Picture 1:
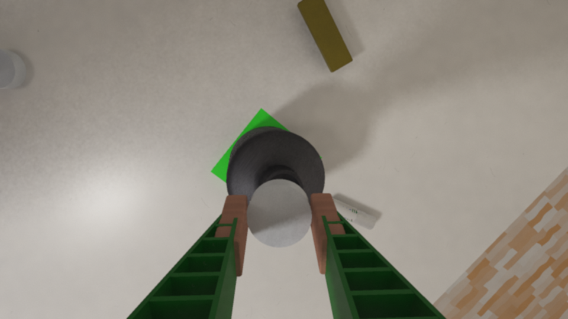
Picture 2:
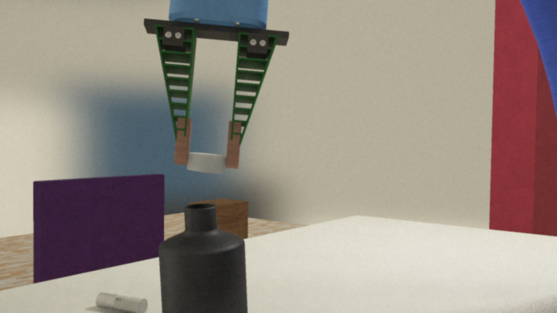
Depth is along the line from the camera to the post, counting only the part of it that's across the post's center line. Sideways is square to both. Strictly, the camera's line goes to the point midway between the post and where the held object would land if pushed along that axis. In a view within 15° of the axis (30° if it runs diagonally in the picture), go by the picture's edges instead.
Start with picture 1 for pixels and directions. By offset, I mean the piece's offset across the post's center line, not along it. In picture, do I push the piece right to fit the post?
Yes
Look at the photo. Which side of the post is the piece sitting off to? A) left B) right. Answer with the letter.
A
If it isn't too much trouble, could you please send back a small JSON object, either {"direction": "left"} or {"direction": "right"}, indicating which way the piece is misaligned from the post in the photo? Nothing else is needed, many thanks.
{"direction": "left"}
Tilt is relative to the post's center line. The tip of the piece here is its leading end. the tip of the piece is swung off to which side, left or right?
right
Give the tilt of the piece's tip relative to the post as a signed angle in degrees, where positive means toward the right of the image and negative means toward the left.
+8°
